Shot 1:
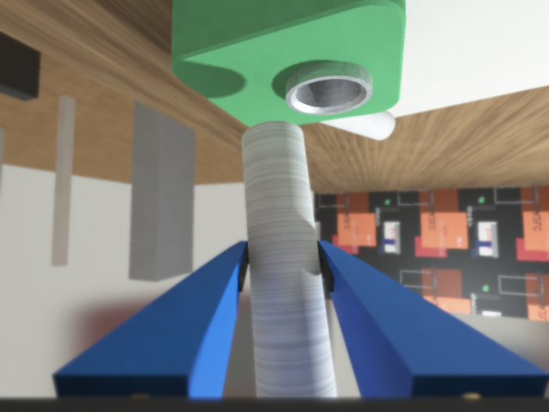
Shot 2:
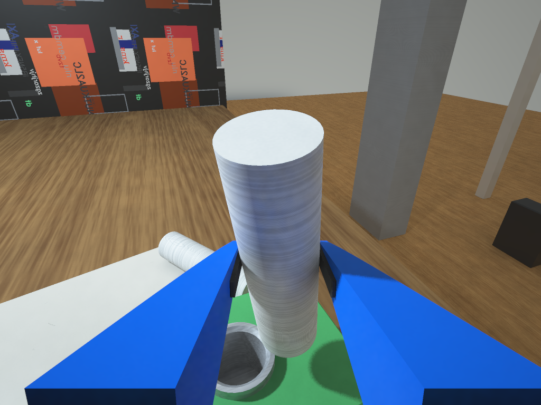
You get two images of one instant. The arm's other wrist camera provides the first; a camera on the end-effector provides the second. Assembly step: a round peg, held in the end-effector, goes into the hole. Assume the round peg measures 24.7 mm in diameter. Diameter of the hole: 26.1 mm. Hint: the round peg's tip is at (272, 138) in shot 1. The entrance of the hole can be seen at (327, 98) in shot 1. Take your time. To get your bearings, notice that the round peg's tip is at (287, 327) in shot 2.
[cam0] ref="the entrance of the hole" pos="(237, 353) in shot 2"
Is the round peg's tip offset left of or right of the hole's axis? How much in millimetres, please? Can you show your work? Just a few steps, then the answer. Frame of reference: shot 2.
Leading end at (287, 327), hole at (237, 353)
Gap along the axis ≈ 16.0 mm
Pushed straight in, it lands at (286, 351)
Its miss has a component of 49.6 px right
Scale that way ≈ 2.22 px/mm
Offset = 49.6 / 2.22 = 22.3 mm
=> right, 22.3 mm

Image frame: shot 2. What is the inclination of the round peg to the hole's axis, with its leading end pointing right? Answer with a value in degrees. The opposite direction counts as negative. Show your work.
Leading end at (287, 327)
50 mm back along its center line: (279, 253)
If it were straight, that would be at (291, 230)
The difference has a component of 14.4 px left
At about 3.02 px/mm, that's 14.4 / 3.02 = 4.8 mm
Its rear end leans asin(4.8 / 50) = 6° that way, so its leading end points right
=> 6

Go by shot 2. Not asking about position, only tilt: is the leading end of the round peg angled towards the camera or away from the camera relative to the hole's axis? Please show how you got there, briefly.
Leading end at (287, 327)
50 mm back along its center line: (279, 253)
If it were straight, that would be at (291, 230)
The difference has a component of 19.4 px towards the camera
At about 1.82 px/mm, that's 19.4 / 1.82 = 10.7 mm
Its rear end leans asin(10.7 / 50) = 12° that way, so its leading end points away from the camera
=> away
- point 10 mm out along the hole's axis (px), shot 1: (327, 122)
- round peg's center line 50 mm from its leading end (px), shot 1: (284, 264)
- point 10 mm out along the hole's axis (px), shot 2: (235, 339)
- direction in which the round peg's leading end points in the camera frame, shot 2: [0.09, 0.75, 0.66]
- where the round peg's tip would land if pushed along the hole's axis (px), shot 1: (272, 99)

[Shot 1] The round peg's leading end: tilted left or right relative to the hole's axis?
left

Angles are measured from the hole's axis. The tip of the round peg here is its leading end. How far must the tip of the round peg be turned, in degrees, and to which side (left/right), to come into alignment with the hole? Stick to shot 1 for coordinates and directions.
6 degrees, right
